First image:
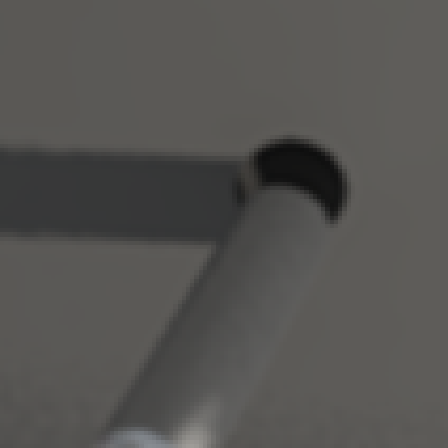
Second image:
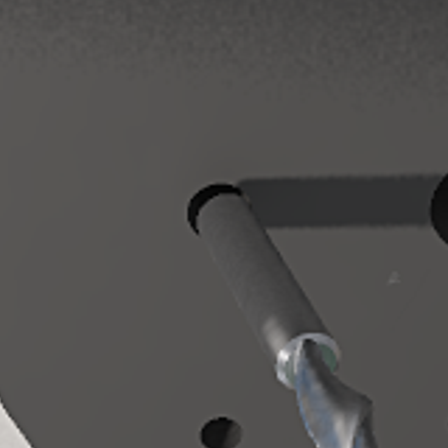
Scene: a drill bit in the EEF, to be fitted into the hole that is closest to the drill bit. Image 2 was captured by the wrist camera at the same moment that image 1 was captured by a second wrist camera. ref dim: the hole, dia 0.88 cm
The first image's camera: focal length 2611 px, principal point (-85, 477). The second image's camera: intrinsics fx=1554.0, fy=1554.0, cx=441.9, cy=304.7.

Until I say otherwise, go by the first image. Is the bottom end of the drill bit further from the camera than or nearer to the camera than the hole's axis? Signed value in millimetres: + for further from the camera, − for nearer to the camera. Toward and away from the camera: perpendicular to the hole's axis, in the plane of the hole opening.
1
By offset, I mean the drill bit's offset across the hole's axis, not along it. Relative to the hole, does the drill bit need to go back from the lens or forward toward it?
Forward toward the lens, 1 mm.
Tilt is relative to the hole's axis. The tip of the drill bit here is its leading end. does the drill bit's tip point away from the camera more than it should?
no
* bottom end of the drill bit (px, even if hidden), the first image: (284, 228)
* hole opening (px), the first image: (291, 189)
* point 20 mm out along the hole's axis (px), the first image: (273, 308)
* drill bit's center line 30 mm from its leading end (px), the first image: (174, 419)
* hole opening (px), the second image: (220, 212)
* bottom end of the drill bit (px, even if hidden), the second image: (223, 217)
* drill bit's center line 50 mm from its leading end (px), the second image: (341, 418)
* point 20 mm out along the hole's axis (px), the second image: (230, 285)
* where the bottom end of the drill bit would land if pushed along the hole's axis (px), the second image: (221, 203)
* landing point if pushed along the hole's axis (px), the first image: (288, 205)
